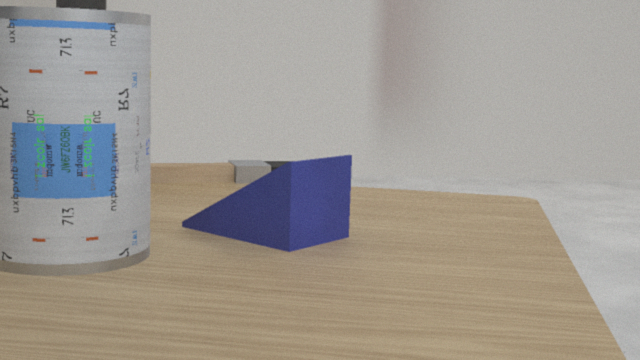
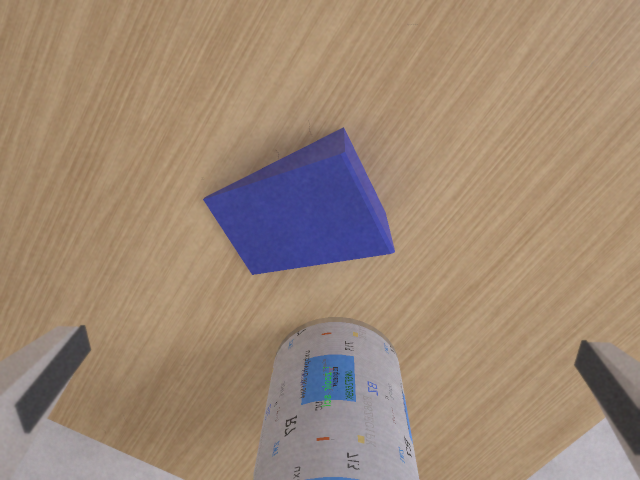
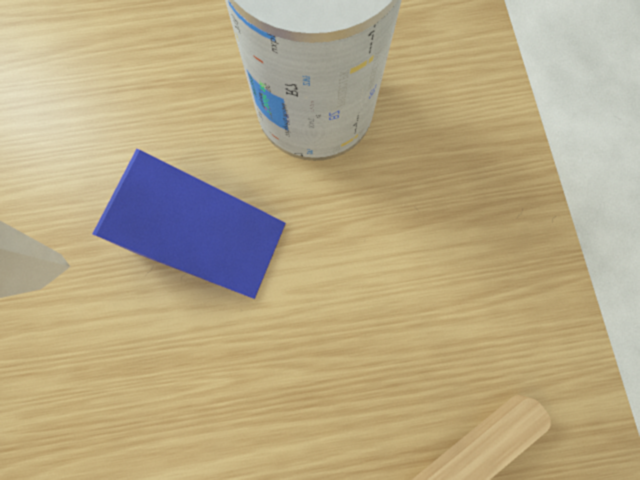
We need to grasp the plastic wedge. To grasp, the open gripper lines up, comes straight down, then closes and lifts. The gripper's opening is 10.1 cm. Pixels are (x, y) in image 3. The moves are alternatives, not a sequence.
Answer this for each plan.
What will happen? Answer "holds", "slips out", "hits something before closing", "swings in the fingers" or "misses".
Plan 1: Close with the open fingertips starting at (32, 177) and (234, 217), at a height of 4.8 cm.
misses
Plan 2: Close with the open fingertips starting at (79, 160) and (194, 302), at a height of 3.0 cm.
slips out
